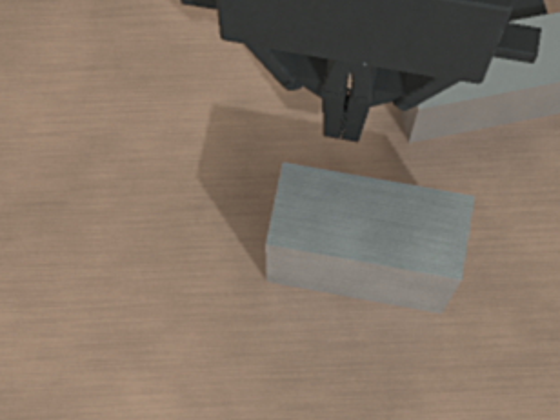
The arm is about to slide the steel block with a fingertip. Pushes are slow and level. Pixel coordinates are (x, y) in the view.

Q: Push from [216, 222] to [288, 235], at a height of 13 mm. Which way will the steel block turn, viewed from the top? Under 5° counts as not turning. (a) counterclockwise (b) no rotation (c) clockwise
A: b
